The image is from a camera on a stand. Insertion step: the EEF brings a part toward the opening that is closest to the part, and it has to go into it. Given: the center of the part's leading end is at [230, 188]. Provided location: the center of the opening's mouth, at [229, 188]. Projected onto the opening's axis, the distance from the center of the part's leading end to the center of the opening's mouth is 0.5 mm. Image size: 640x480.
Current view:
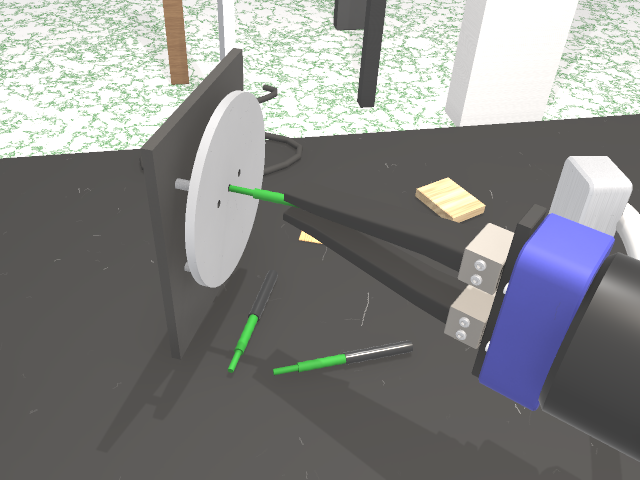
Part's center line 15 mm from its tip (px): [256, 193]
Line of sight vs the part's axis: 70°
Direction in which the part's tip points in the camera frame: [-0.96, -0.21, 0.20]
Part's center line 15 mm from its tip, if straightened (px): [256, 193]
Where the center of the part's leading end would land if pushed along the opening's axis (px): [229, 188]
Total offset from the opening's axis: 0.0 mm
